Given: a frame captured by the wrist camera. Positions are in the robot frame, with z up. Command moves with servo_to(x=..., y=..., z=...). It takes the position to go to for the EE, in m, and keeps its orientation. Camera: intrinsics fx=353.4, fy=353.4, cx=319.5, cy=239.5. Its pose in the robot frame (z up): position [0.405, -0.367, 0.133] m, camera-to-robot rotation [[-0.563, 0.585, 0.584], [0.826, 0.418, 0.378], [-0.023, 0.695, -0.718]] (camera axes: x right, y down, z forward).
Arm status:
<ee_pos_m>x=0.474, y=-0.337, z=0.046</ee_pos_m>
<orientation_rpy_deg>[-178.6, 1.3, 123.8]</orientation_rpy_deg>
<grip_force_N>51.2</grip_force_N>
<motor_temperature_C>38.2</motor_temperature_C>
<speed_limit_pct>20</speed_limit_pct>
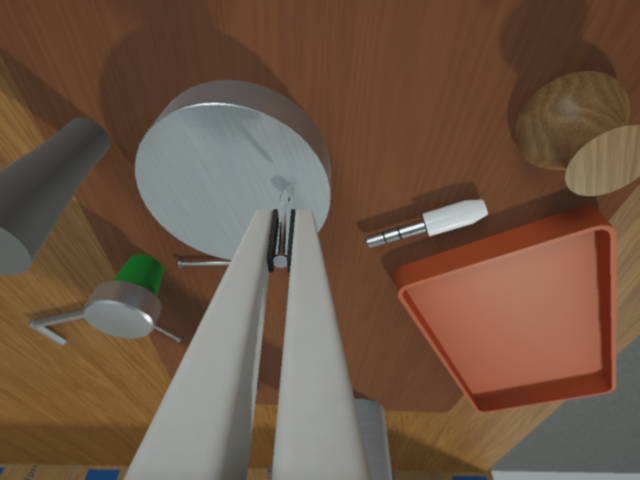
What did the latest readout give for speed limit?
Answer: 20%

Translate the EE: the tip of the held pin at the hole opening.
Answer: servo_to(x=0.479, y=-0.334, z=0.044)

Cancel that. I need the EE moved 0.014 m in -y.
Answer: servo_to(x=0.474, y=-0.351, z=0.046)
